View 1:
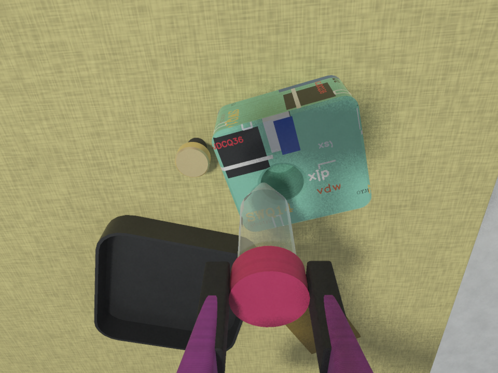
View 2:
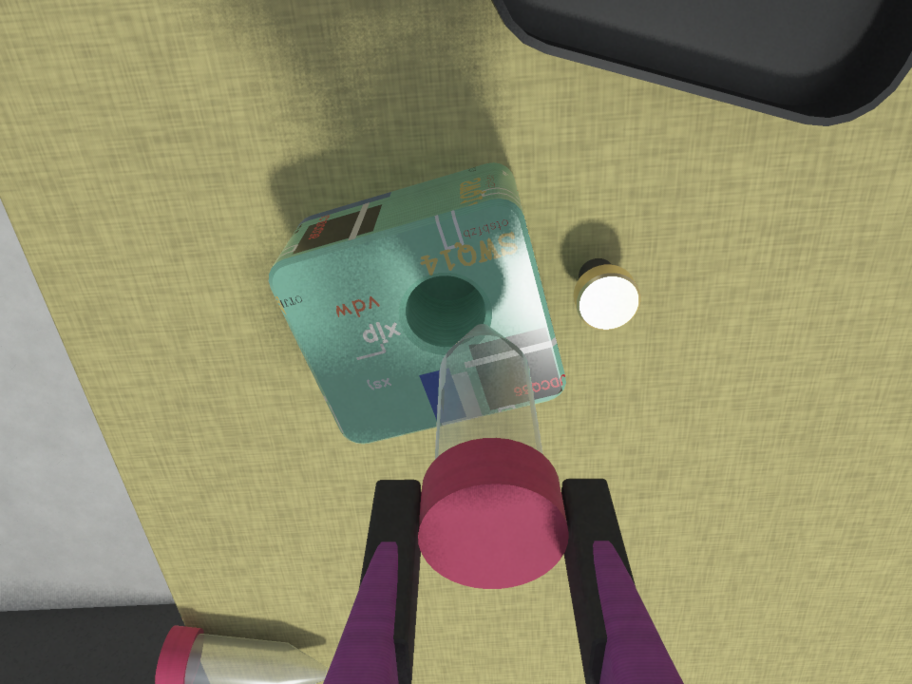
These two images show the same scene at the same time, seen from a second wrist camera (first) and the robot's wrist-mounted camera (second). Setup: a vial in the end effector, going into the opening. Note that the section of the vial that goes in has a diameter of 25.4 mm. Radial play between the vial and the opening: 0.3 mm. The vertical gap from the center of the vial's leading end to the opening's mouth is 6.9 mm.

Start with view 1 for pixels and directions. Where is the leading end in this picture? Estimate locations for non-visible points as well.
[263, 187]
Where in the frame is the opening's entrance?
[282, 184]
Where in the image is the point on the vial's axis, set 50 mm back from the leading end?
[266, 243]
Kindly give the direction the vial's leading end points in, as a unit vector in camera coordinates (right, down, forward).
[0.01, -0.51, 0.86]
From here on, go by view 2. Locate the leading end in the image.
[482, 332]
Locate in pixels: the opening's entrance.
[445, 315]
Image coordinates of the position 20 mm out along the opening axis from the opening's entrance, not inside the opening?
[443, 347]
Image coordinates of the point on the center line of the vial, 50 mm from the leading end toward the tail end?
[487, 435]
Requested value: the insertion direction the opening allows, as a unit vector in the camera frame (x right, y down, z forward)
[0.01, -0.49, 0.87]
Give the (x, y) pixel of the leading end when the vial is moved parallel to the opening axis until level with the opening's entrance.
[481, 322]
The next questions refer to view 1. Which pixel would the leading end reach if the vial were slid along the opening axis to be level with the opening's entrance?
[263, 181]
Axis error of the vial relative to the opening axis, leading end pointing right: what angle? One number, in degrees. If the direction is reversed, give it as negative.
-0.1
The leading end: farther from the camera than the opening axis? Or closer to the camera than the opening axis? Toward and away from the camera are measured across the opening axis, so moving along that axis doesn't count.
Closer
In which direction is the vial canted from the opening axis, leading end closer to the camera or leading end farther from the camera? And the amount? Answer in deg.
Farther, 1.2 deg
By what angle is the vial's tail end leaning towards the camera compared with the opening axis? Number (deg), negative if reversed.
1.2
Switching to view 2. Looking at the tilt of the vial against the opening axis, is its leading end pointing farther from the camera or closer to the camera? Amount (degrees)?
Closer, 1.2 deg
